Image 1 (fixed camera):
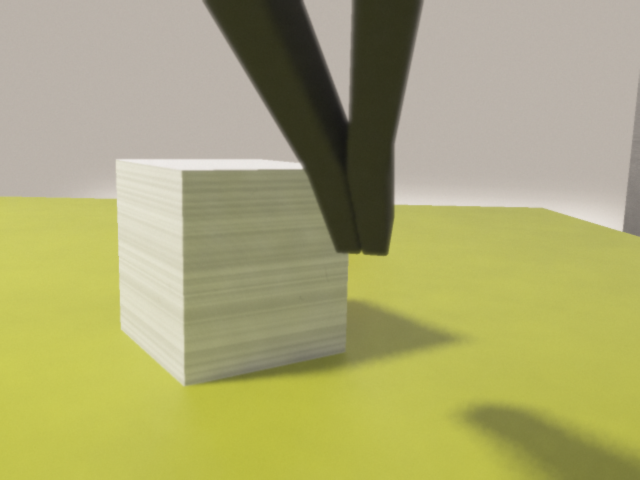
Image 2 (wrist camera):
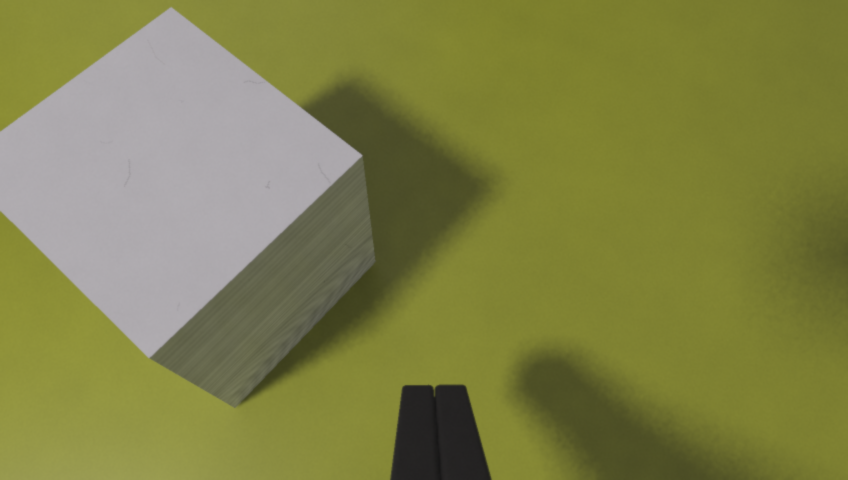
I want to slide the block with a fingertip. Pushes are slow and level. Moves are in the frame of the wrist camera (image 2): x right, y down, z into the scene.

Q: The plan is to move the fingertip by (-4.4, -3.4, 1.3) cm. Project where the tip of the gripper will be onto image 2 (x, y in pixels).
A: (233, 238)

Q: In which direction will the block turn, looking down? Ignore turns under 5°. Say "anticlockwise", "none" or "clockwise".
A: none

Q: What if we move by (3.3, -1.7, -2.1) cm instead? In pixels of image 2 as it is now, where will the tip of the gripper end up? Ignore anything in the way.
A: (635, 344)
